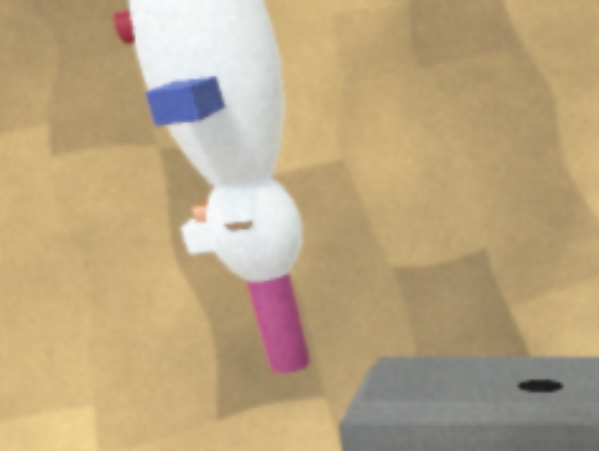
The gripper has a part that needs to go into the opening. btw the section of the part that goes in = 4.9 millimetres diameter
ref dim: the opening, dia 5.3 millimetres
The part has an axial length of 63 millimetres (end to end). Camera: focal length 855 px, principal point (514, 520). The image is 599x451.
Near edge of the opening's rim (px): (544, 392)
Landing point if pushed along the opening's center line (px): (291, 375)
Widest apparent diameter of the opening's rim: 45 px
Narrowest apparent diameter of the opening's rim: 14 px

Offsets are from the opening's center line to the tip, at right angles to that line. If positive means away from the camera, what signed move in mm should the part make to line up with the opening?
-7.9 mm

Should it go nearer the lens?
Yes
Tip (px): (290, 365)

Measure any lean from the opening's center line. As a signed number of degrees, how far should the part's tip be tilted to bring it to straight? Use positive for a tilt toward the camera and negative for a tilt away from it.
+7°
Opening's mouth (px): (540, 386)
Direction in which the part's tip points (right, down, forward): [0.10, 0.83, 0.55]
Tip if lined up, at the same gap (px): (540, 375)
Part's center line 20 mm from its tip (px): (245, 190)
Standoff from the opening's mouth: 1.2 mm

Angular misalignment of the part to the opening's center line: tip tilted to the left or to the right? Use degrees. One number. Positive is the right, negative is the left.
7

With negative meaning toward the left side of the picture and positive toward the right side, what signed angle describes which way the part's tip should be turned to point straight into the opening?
-7°
